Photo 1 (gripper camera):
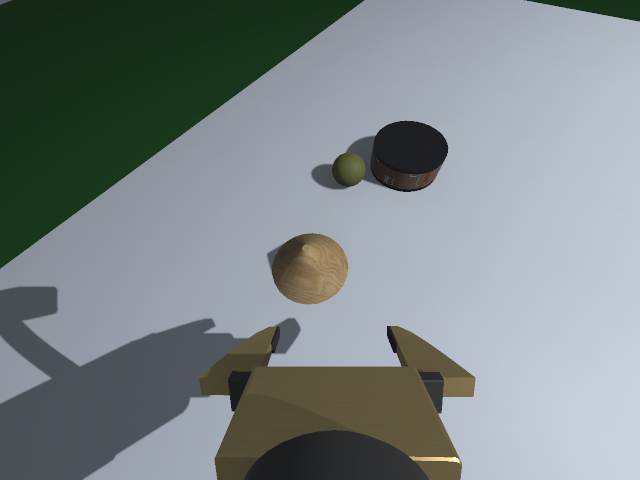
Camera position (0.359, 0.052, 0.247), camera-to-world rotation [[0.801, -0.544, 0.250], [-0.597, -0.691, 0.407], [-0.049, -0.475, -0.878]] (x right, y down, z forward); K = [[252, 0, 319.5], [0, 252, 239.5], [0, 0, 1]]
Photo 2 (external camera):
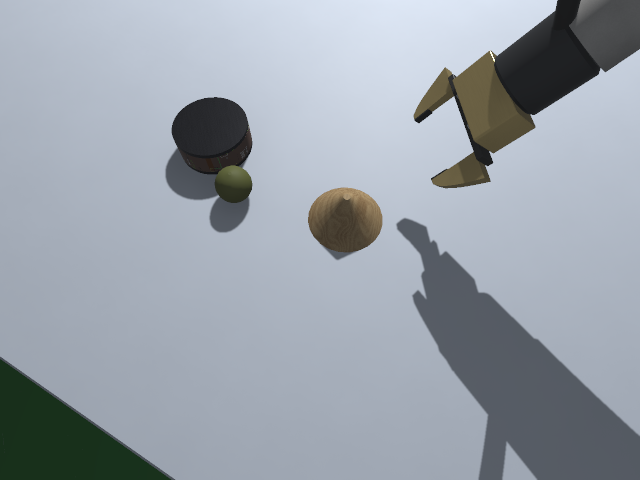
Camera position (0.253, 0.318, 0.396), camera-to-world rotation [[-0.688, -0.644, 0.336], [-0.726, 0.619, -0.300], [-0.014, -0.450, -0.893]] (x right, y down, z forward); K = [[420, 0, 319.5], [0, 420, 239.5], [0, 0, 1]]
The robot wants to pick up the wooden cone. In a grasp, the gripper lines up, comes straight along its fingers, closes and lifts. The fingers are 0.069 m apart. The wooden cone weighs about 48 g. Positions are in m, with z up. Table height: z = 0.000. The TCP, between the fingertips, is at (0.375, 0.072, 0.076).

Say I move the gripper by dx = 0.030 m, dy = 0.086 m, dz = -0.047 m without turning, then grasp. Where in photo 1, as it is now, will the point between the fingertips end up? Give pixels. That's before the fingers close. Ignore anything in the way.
(303, 245)

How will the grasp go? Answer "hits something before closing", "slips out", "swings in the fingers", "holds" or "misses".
slips out

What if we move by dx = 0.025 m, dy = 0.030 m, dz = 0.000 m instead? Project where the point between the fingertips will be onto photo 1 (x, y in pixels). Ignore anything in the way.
(334, 274)

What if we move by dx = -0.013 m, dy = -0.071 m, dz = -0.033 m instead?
(386, 446)

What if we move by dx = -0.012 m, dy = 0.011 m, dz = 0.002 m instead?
(307, 328)

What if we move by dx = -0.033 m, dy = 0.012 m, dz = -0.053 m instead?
(292, 354)

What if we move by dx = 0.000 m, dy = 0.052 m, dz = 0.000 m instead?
(289, 271)

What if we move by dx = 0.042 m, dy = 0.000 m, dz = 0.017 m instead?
(385, 283)

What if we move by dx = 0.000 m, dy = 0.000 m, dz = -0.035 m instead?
(333, 338)
